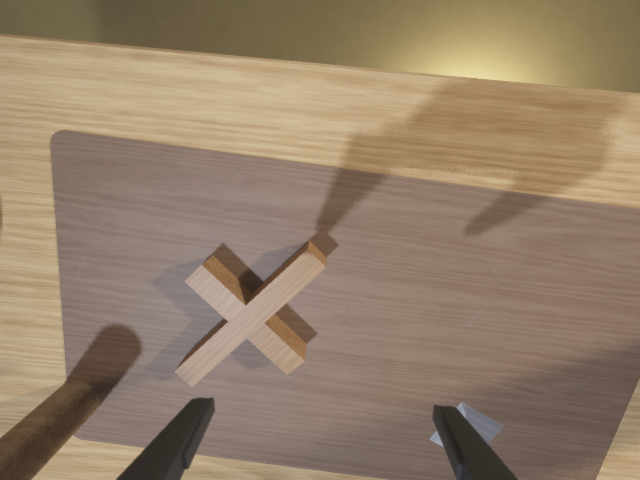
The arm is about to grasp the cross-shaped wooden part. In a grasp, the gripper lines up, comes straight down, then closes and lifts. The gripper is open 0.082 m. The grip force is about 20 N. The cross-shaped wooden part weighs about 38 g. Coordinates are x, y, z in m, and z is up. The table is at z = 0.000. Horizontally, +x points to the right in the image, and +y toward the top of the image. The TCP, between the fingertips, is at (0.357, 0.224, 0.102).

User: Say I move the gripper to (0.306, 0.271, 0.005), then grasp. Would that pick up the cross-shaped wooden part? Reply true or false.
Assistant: false

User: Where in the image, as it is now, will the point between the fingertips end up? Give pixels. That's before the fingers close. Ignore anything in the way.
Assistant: (245, 230)

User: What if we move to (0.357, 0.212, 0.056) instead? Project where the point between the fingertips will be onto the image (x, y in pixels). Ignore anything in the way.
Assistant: (324, 362)

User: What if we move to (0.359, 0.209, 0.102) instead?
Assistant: (328, 440)

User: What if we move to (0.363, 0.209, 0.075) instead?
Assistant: (335, 392)

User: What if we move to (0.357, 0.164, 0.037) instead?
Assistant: (324, 412)
